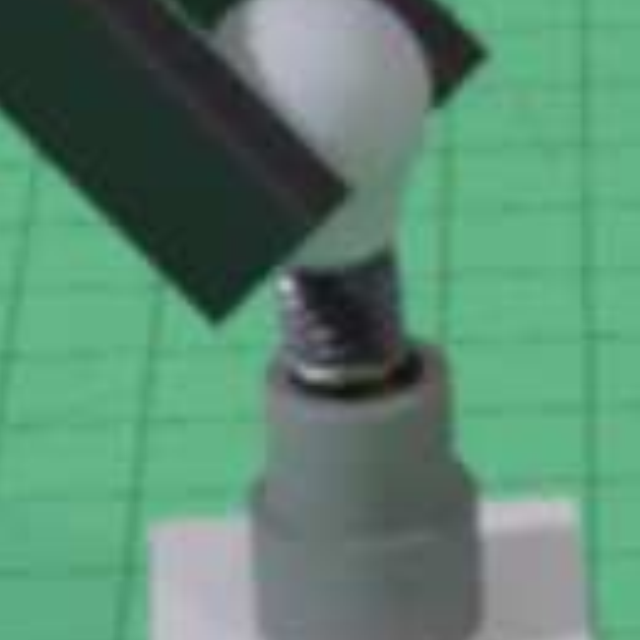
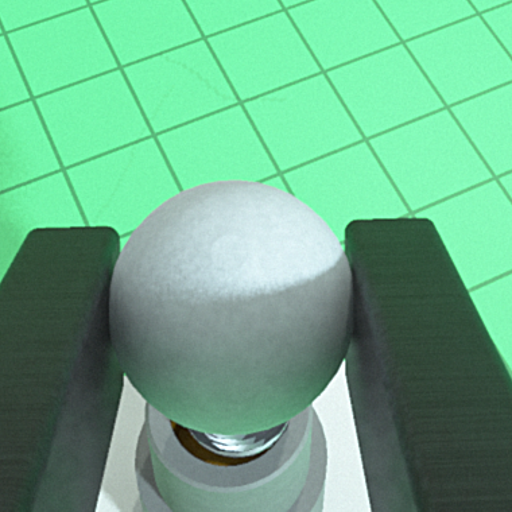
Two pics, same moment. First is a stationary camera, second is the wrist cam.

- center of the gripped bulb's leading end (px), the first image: [347, 355]
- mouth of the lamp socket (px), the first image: [356, 370]
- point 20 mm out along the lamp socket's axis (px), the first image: [345, 175]
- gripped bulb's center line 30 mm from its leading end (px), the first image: [304, 56]
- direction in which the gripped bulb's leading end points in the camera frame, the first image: [0.14, 0.87, 0.46]
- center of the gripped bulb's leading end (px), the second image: [237, 401]
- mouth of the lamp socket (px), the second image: [229, 406]
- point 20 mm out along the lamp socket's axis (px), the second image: [224, 316]
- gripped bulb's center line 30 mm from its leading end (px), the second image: [231, 283]
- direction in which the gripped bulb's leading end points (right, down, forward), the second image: [-0.03, 0.59, 0.81]
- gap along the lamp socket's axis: 1.9 mm
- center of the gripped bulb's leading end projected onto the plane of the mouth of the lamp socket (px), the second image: [238, 409]
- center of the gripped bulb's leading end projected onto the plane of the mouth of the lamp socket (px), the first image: [348, 374]

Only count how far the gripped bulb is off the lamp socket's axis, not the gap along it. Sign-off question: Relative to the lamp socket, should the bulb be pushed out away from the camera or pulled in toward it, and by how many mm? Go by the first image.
Out away from the camera, 0.7 mm

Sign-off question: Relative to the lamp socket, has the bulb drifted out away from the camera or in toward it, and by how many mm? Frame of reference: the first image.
In toward the camera, 0.7 mm

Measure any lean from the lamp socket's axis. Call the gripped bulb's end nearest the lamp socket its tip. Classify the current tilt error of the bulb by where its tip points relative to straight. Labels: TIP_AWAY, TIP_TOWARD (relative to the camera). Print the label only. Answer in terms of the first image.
TIP_TOWARD

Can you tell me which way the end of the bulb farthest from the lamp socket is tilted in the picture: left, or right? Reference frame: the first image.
Left
